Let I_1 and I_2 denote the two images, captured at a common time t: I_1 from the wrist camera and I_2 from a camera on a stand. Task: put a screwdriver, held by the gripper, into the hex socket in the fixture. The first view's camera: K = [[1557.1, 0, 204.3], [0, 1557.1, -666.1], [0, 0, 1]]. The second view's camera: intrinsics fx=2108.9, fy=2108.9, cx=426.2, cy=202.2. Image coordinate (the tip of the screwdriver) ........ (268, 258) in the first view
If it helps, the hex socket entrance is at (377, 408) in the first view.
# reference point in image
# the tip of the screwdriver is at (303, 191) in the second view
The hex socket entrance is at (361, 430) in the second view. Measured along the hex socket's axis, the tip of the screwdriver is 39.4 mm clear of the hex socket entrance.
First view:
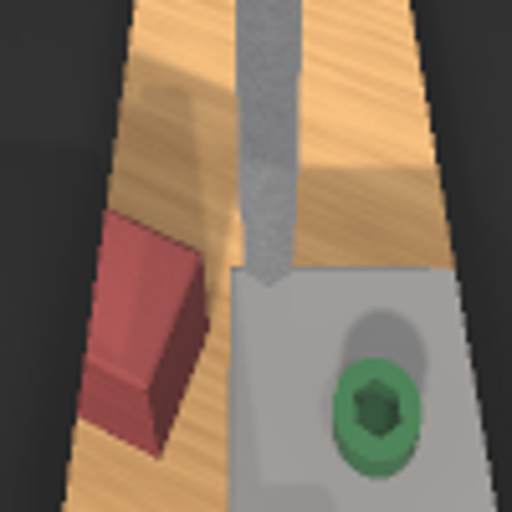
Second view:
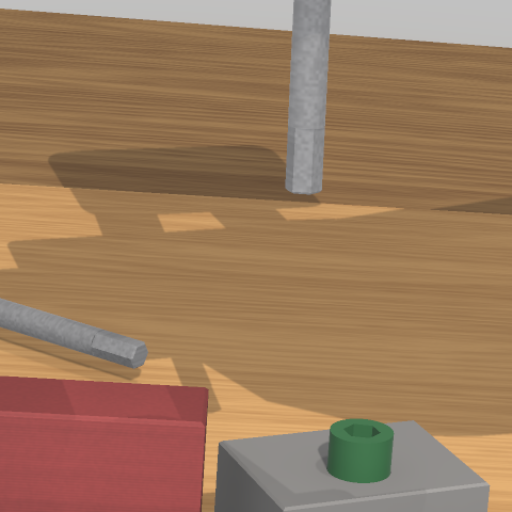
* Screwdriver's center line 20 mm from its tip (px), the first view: (268, 157)
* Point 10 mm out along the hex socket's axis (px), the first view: (380, 379)
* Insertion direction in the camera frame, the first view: [0.04, 0.76, 0.65]
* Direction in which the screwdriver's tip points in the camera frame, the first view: [0.02, 0.81, 0.59]
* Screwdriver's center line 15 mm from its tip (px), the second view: (308, 93)
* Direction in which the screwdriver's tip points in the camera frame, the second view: [-0.06, 0.98, 0.20]
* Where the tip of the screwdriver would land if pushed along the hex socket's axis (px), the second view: (286, 433)
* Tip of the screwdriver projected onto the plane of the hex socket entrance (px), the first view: (271, 386)
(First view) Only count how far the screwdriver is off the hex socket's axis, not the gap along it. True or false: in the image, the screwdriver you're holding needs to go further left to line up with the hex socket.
False
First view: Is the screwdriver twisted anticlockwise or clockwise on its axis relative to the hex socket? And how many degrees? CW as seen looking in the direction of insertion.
0 degrees
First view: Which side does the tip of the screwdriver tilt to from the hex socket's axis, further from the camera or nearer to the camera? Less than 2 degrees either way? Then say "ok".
Nearer
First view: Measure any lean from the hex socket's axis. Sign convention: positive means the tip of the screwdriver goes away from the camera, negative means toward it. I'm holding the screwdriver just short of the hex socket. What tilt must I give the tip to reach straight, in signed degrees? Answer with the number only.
5
